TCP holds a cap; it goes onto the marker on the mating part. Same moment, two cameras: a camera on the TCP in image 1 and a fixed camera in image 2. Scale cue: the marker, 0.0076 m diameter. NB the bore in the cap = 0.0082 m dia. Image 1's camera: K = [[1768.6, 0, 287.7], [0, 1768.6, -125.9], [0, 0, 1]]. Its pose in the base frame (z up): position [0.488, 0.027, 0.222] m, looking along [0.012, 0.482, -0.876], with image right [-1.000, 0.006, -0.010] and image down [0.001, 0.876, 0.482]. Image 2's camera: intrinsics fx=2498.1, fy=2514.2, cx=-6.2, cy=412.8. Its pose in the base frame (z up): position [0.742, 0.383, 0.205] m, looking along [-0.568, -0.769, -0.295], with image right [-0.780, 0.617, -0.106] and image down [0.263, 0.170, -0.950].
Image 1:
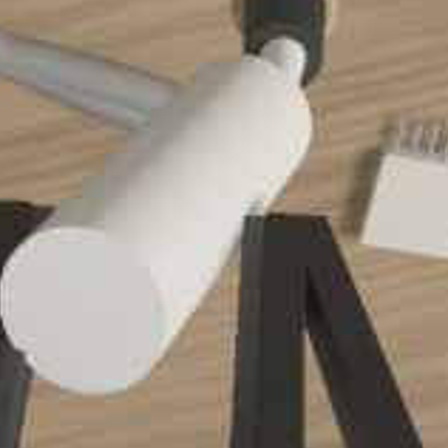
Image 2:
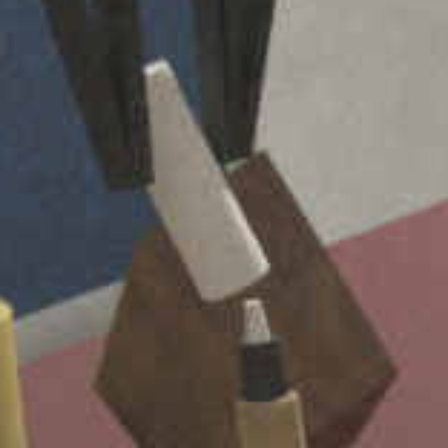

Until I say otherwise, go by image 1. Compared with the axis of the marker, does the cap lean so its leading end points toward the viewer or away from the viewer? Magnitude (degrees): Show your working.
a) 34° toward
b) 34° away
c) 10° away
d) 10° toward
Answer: Leading end at [245, 118]
30 mm back along its center line: [110, 278]
If it were straight, that would be at [229, 362]
The difference has a component of 63.9 px toward the viewer
At about 12.82 px/mm, that's 63.9 / 12.82 = 5.0 mm
Its rear end leans asin(5.0 / 30) = 10° that way, so its leading end points away from the viewer
So: c

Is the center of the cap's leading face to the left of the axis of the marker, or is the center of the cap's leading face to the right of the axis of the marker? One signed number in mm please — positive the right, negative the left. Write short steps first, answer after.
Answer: Leading end at [245, 118], marker at [281, 93]
Gap along the axis ≈ 3.5 mm
Pushed straight on, it lands at [247, 96]
Its miss has a component of 34.3 px to the left
Scale that way ≈ 12.27 px/mm
Offset = 34.3 / 12.27 = 2.8 mm
So: -2.8

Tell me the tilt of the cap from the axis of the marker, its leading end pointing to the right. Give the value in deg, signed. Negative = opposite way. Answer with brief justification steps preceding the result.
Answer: Leading end at [245, 118]
30 mm back along its center line: [110, 278]
If it were straight, that would be at [229, 362]
The difference has a component of 122.8 px to the left
At about 15.65 px/mm, that's 122.8 / 15.65 = 7.8 mm
Its rear end leans asin(7.8 / 30) = 15° that way, so its leading end points to the right
So: 15

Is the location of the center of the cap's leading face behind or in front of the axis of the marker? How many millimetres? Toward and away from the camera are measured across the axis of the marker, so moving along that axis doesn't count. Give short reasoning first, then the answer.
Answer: Image 1: leading end at [245, 118], marker at [281, 93]
Image 2: leading end at [236, 284], marker at [252, 302]
Let g be the gap along the axis, d the offset away from image 1's camera, and s the offset to the right in image 1
s ≈ -2.8 mm
In image 1 it looks 2.1 mm out along the axis: 0.5 g + 0.86 d + 0.02 s = 2.1
In image 2 it looks 3.1 mm out along the axis: 0.98 g - 0.15 d + 0.12 s = 3.1
Solving: g = 3.6 mm, d = 0.4 mm
So: Behind, 0.4 mm

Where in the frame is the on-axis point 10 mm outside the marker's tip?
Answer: [279, 159]

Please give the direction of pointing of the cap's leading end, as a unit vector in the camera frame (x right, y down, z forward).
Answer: [0.27, -0.21, 0.94]

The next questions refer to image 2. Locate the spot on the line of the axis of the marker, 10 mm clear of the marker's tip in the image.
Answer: [242, 238]

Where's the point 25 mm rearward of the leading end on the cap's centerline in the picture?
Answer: [162, 137]

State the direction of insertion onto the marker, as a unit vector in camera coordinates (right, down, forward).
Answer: [0.17, 0.96, 0.22]

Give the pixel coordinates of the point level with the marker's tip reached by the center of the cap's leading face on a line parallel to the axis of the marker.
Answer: [240, 307]

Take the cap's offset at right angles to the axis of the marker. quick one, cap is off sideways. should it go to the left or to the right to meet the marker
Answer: to the right
